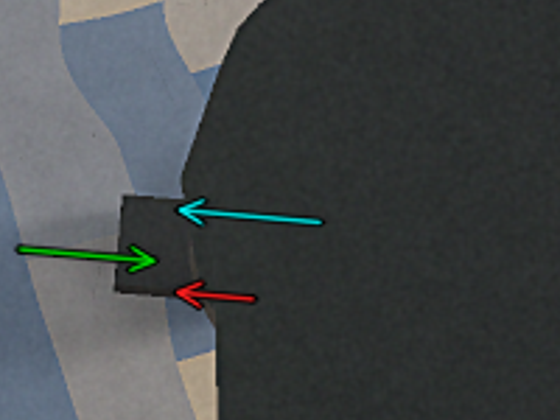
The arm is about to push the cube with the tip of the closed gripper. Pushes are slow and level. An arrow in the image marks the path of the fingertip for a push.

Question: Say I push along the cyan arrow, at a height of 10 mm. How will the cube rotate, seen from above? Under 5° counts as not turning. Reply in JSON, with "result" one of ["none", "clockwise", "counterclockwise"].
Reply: {"result": "counterclockwise"}
